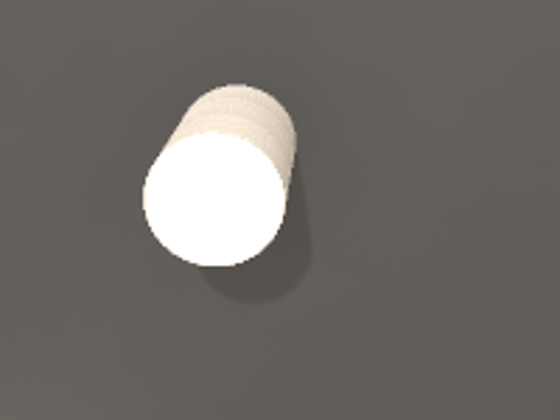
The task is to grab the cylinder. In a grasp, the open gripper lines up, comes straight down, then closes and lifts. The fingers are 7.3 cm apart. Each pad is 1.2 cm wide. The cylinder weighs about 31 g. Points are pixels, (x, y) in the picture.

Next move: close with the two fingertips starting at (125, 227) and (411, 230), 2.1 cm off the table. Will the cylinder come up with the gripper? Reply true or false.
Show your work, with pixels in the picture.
Way in: clear.
The fingers overlap it by 2.2 cm from their tips.
They meet a corner or a slope.
That's too steep for friction to hold.
Answer: false
